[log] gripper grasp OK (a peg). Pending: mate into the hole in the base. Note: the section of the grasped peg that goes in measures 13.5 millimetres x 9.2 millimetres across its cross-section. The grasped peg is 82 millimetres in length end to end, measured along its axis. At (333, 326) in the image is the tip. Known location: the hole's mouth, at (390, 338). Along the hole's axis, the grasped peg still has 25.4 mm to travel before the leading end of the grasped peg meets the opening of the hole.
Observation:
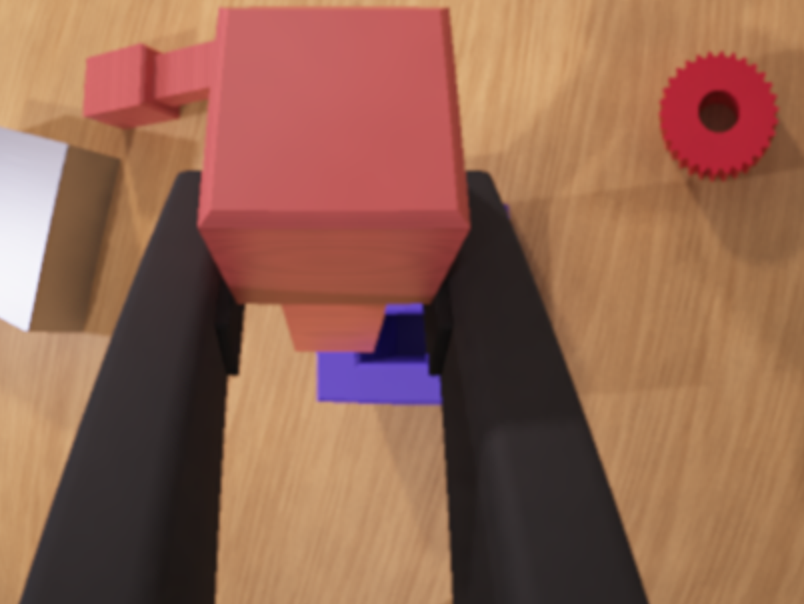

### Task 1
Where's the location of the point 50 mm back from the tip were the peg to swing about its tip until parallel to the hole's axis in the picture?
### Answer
(143, 334)

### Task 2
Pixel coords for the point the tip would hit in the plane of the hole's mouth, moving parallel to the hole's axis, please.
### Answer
(389, 321)

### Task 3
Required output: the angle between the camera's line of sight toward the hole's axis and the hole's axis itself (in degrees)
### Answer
23°

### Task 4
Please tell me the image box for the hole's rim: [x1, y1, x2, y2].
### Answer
[356, 312, 424, 363]

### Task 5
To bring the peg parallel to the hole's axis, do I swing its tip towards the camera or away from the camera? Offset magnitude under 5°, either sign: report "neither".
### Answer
towards

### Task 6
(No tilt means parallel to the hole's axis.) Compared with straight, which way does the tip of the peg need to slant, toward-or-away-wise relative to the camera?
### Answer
Toward the camera

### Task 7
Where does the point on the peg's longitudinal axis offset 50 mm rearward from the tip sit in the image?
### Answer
(333, 238)

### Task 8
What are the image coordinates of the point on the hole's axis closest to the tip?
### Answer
(334, 346)
